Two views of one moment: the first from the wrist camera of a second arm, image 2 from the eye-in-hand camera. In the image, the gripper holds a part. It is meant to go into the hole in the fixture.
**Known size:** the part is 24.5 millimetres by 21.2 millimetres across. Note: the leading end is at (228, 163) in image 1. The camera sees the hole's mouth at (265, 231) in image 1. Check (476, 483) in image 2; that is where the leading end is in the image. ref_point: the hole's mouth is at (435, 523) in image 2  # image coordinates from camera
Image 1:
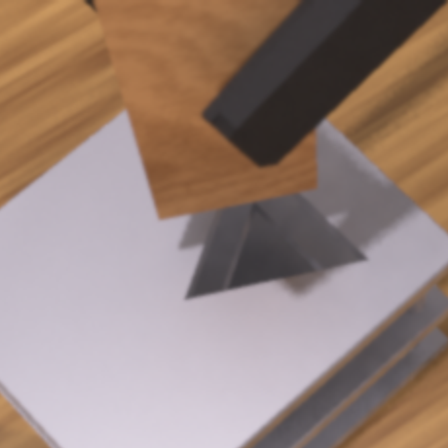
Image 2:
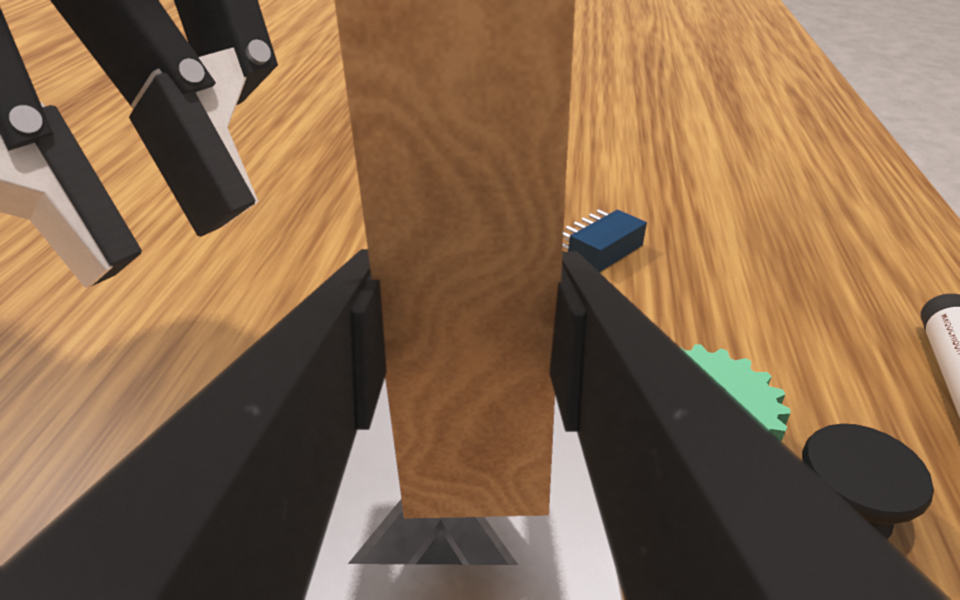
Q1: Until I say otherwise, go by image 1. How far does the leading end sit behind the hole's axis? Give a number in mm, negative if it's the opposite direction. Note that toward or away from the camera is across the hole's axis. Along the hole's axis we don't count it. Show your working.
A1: Image 1: leading end at (228, 163), hole at (265, 231)
Image 2: leading end at (476, 483), hole at (435, 523)
Let g be the gap along the axis, d the offset away from image 1's camera, and s the offset to the right in image 1
s ≈ -3.7 mm
In image 1 it looks 11.0 mm out along the axis: 0.45 g + 0.89 d + 0.02 s = 11.0
In image 2 it looks 6.3 mm out along the axis: 0.6 g - 0.48 d - 0.64 s = 6.3
Solving: g = 11.8 mm, d = 6.5 mm
Answer: +6.5
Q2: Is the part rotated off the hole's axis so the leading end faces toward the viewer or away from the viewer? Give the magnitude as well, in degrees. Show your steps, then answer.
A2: Leading end at (228, 163)
30 mm back along its center line: (212, 53)
If it were straight, that would be at (205, 47)
The difference has a component of 7.0 px toward the viewer
At about 6.69 px/mm, that's 7.0 / 6.69 = 1.0 mm
Its top leans asin(1.0 / 30) = 2° that way, so its leading end points away from the viewer
Answer: away, 2°
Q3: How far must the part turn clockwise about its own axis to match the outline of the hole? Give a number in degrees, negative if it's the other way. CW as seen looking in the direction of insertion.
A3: 0
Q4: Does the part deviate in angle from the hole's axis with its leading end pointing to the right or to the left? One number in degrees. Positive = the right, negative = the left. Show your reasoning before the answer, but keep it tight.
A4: Leading end at (228, 163)
30 mm back along its center line: (212, 53)
If it were straight, that would be at (205, 47)
The difference has a component of 5.4 px to the right
At about 7.71 px/mm, that's 5.4 / 7.71 = 0.7 mm
Its top leans asin(0.7 / 30) = 1° that way, so its leading end points to the left
Answer: -1
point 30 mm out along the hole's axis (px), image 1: (249, 133)
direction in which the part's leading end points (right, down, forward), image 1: [-0.05, 0.25, 0.97]
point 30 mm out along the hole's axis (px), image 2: (432, 406)
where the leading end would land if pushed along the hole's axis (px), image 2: (475, 525)
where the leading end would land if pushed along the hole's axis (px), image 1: (236, 199)
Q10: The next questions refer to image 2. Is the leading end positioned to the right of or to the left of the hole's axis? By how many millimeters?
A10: right, 7.5 mm
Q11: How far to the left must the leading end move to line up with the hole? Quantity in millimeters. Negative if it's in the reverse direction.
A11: +7.5
